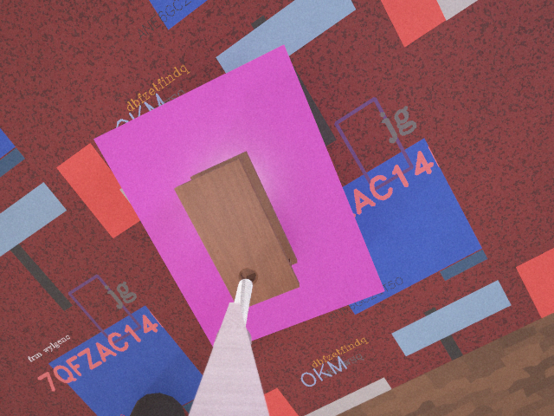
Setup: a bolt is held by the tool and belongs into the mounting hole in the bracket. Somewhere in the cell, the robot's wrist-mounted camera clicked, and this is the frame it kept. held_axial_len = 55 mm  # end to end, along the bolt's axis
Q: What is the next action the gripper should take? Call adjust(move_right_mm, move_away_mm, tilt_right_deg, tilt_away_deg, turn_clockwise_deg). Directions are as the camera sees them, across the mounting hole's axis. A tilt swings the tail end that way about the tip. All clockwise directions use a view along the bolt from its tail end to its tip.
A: adjust(0.4, -0.2, 0, 0, 0)
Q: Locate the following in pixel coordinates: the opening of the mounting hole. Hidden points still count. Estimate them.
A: [248, 276]
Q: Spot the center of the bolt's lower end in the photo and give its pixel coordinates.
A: [245, 284]
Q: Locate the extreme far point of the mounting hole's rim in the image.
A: [246, 283]
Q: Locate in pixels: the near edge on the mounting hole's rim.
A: [249, 269]
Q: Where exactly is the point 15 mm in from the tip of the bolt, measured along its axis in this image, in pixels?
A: [242, 298]
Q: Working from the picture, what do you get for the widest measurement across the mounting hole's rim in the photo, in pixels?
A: 15
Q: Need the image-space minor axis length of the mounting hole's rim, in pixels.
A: 14
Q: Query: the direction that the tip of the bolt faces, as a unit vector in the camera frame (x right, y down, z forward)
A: [0.03, -0.26, 0.96]
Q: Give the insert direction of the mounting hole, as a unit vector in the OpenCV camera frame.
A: [0.03, -0.27, 0.96]
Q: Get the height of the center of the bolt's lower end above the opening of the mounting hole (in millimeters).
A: 9.4
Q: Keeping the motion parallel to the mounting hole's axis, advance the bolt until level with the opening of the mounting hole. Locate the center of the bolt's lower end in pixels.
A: [247, 276]
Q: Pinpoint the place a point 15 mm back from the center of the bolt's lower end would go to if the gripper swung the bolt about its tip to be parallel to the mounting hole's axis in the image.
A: [242, 298]
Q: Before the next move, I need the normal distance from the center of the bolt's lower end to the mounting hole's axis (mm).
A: 0.5
